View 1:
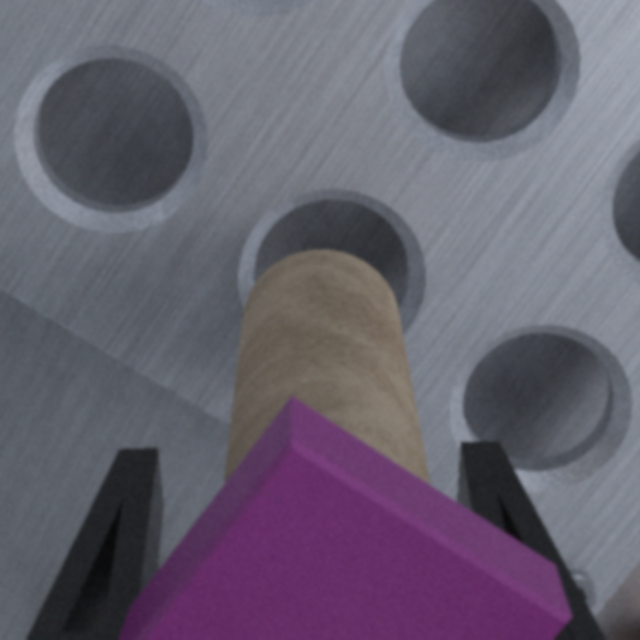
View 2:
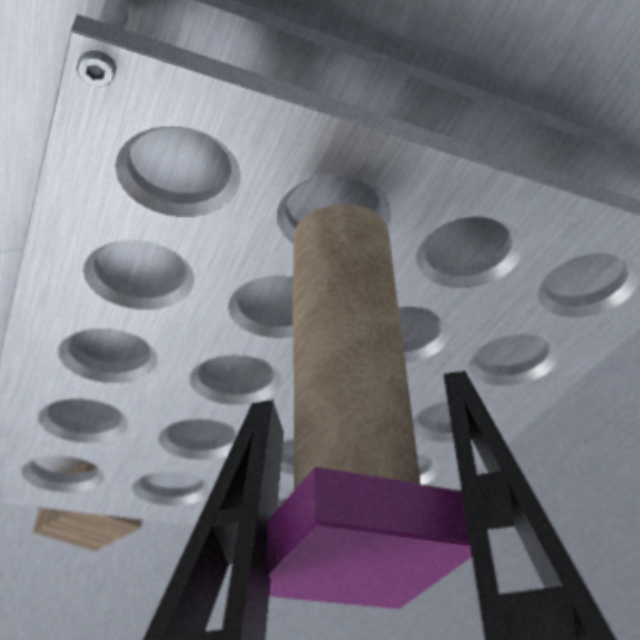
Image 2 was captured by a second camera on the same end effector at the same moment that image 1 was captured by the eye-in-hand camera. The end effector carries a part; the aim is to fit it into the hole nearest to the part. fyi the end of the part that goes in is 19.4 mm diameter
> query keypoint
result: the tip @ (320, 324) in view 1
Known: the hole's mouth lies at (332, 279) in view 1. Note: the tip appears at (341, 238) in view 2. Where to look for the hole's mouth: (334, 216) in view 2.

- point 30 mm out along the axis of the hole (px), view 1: (339, 378)
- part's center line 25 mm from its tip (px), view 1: (324, 417)
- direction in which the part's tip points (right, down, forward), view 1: [-0.01, -0.25, 0.97]
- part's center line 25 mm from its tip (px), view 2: (347, 340)
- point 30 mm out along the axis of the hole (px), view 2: (339, 331)
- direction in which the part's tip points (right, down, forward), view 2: [-0.07, -0.70, 0.71]
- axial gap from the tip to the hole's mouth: 9.0 mm
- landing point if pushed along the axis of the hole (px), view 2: (339, 207)
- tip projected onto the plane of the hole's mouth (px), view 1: (319, 297)
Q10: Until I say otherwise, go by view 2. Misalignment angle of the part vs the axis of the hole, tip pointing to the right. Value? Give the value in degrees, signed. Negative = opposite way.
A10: 0
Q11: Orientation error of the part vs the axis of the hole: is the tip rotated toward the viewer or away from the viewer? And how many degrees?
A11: 0 deg
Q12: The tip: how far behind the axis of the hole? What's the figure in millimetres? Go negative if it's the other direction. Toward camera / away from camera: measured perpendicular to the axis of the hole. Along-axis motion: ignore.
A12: -2.7
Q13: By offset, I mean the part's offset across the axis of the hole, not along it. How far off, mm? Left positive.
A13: -1.3 mm
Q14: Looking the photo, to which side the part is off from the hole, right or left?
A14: Right
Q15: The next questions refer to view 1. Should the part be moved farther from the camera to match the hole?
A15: No
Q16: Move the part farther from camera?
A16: No
